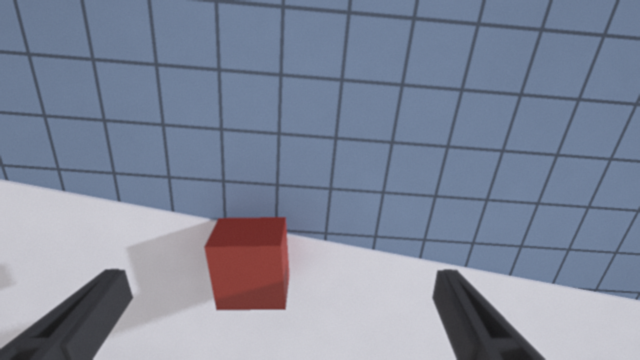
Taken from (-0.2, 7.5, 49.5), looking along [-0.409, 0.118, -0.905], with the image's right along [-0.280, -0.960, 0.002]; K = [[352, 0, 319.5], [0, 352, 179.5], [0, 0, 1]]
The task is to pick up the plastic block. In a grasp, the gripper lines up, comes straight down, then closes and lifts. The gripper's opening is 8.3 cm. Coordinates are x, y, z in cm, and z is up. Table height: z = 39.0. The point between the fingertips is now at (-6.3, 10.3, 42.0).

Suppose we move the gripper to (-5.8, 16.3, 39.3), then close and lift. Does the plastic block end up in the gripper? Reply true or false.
false

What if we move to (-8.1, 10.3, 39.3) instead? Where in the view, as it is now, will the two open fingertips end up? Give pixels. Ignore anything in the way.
(191, 267) and (418, 267)
